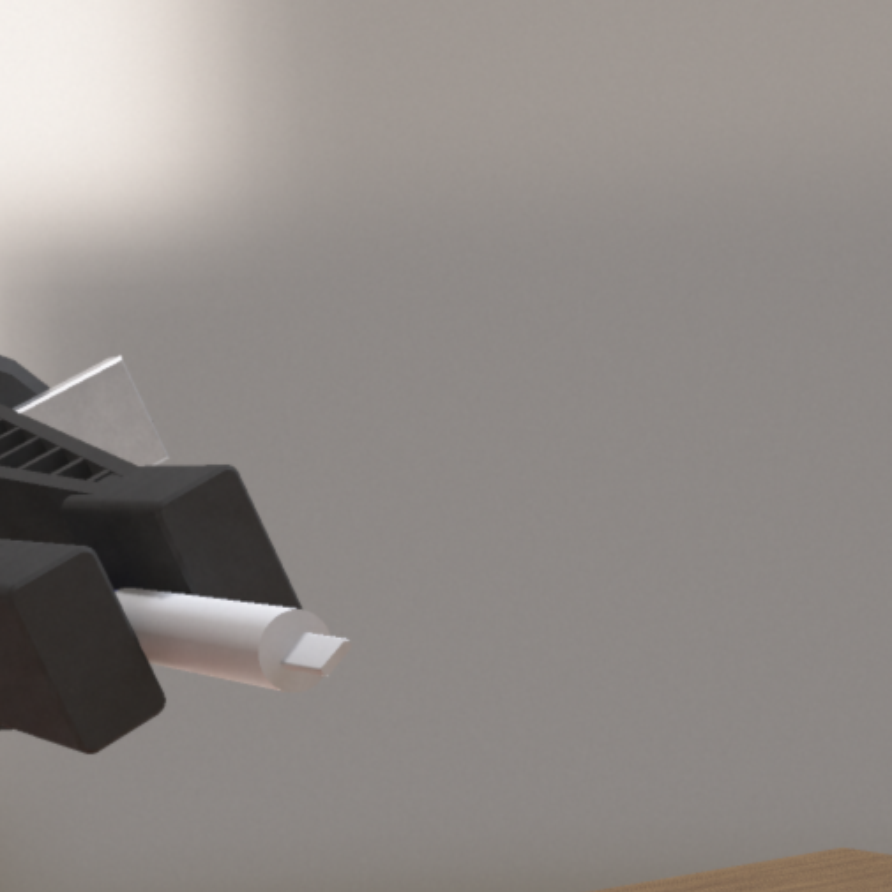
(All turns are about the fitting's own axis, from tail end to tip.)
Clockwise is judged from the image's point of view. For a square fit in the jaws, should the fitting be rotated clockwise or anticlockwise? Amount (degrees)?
Clockwise, 18°
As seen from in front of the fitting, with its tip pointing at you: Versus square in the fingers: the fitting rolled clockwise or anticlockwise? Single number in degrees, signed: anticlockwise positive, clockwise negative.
+18
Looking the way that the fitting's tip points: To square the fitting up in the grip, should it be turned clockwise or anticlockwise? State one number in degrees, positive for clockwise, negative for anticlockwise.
-18
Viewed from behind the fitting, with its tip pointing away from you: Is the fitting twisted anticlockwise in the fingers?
No
